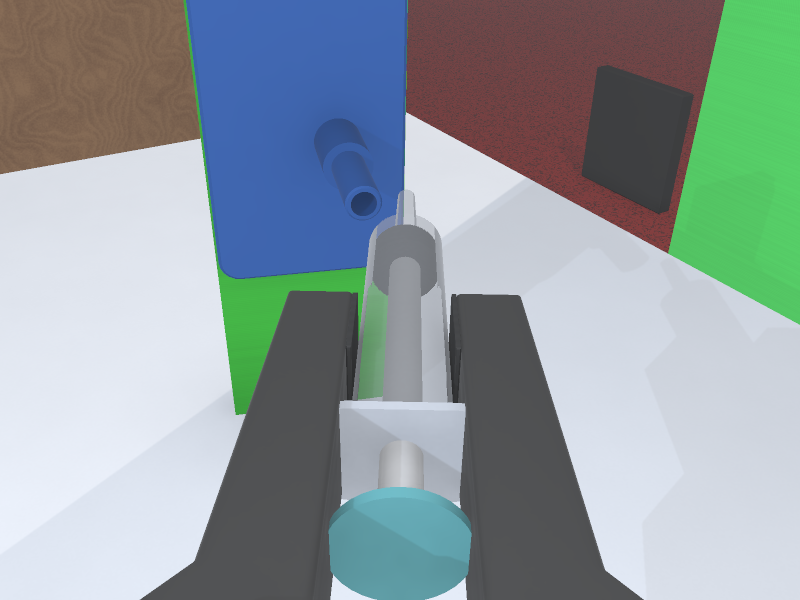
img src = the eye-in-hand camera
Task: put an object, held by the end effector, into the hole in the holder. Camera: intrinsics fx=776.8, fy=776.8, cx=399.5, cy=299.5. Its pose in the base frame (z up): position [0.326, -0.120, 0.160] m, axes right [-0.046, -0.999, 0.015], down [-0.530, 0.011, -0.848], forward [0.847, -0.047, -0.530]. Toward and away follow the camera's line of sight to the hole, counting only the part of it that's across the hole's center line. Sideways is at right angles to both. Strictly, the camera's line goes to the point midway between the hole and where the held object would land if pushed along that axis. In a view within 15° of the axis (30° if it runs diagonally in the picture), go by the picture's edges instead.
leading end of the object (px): (406, 197)
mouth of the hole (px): (363, 204)
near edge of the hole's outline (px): (358, 193)
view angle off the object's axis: 24°
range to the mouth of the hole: 16.9 cm
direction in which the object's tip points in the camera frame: [0.01, -0.52, 0.86]
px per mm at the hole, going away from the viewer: 4.2
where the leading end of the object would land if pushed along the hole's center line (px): (403, 192)
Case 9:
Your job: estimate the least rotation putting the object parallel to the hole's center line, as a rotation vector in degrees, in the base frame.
[0, -1, 13]
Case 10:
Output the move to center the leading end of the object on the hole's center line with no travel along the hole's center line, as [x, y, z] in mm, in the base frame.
[-1.5, 8.6, -2.1]
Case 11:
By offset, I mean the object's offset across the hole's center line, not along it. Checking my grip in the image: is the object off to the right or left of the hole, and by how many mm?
Right, 8.8 mm
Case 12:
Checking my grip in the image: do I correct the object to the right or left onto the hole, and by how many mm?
Left, 8.8 mm
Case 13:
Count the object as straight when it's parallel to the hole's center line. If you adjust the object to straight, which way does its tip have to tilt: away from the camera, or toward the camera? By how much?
Toward the camera, 6 degrees
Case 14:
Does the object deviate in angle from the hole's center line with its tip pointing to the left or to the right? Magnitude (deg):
right, 12°
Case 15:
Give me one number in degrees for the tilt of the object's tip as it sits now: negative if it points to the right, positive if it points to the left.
-12°
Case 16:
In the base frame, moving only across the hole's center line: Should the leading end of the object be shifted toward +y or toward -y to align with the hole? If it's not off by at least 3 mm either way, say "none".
+y
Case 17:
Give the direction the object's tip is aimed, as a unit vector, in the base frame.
[1.00, -0.06, -0.02]
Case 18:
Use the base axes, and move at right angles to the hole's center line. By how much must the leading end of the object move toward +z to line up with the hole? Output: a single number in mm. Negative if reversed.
-2.1
